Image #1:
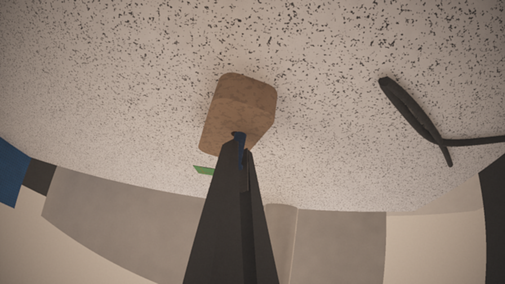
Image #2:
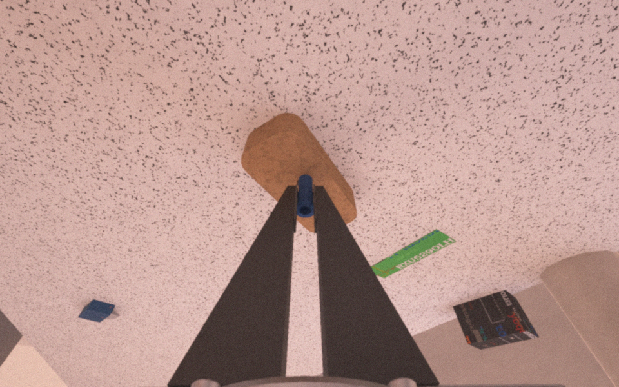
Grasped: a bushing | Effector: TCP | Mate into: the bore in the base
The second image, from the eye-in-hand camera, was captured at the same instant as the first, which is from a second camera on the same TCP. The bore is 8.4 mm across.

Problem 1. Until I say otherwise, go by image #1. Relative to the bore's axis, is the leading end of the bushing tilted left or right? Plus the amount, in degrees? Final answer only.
0°
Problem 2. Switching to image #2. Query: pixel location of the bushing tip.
(305, 179)
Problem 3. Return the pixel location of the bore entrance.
(304, 182)
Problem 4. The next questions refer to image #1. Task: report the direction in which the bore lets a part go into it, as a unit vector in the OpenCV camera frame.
[0.16, -0.87, 0.46]
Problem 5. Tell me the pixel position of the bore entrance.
(237, 134)
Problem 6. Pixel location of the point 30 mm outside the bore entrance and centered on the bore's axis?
(227, 176)
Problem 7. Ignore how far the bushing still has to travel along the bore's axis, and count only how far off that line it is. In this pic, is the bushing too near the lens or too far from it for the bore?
Too near
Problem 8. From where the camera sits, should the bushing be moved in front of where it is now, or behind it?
behind
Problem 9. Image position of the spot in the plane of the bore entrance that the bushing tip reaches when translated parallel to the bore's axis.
(240, 134)
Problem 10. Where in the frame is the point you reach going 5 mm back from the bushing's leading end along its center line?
(239, 141)
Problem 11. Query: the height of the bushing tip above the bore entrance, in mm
0.2 mm
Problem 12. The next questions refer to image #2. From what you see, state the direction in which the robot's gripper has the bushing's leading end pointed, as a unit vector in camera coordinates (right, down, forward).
[-0.01, -0.70, 0.71]
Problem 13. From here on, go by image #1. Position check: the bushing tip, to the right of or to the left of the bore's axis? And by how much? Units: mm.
Right, 2.4 mm
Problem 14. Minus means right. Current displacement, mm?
-2.4 mm
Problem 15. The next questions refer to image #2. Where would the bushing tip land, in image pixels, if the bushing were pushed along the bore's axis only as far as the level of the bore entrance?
(305, 179)
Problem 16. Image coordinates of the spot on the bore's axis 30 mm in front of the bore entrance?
(303, 222)
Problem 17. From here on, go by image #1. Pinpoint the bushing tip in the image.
(240, 134)
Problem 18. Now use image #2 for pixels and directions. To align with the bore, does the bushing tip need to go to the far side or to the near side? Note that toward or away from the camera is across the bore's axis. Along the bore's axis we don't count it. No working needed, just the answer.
Far side
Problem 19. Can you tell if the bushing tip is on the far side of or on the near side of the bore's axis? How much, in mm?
Near side, 2.5 mm
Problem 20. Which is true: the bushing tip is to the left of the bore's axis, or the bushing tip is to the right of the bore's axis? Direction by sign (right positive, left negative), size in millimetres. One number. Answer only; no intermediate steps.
0.9
